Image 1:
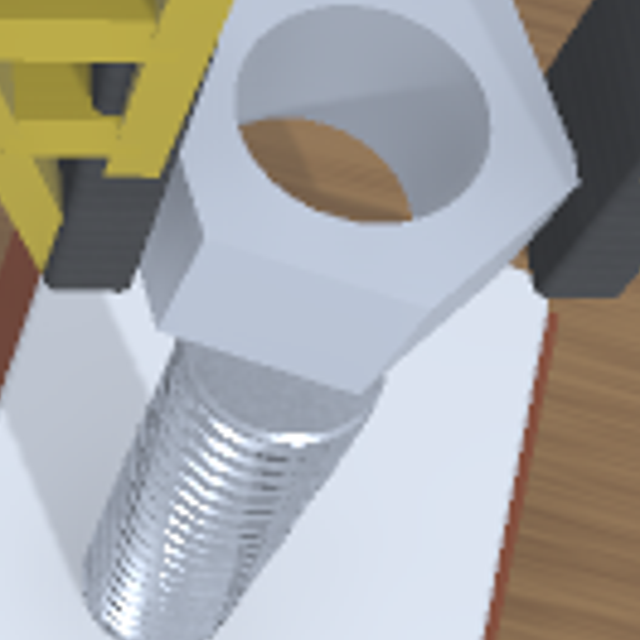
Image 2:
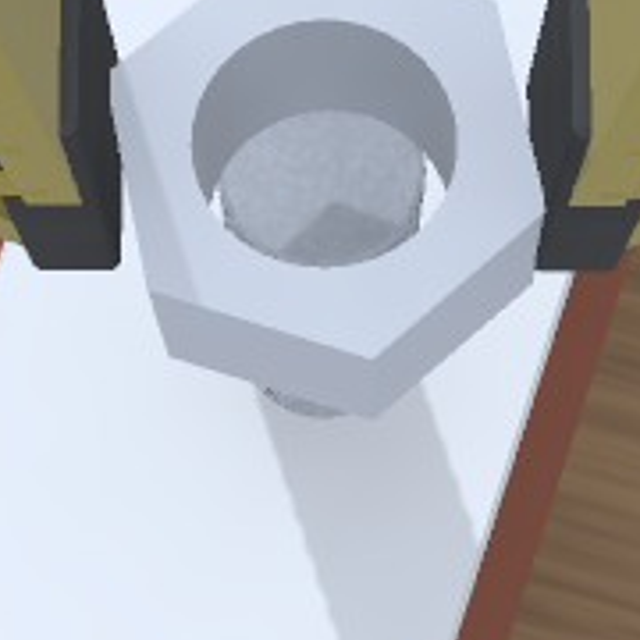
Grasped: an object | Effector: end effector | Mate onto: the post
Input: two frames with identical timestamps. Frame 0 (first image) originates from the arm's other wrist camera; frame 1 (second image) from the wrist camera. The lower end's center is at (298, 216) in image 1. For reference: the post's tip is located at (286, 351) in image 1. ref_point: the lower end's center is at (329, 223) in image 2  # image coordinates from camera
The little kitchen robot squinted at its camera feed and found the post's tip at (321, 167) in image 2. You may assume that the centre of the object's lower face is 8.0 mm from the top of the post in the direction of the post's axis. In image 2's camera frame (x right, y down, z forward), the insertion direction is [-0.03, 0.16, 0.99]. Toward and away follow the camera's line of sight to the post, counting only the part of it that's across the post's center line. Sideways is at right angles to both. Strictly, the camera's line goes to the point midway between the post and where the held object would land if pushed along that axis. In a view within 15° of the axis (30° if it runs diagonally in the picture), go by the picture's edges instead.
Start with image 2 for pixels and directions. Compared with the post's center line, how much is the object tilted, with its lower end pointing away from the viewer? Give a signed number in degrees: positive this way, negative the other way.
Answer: -4
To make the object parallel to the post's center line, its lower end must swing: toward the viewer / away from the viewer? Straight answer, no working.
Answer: Away
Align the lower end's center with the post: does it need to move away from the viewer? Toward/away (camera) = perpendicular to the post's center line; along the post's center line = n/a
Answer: Yes
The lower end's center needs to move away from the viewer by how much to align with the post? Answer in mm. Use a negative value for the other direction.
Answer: 7
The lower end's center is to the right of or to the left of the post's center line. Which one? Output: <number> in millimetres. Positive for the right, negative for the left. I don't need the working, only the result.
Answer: 1
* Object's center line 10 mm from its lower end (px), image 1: (343, 141)
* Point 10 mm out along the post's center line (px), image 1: (324, 282)
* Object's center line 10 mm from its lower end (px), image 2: (325, 165)
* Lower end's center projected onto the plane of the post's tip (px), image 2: (329, 257)
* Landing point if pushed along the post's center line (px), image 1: (269, 273)
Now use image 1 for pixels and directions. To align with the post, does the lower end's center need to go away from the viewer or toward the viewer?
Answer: Toward
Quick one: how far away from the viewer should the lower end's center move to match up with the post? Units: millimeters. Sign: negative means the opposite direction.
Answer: -6
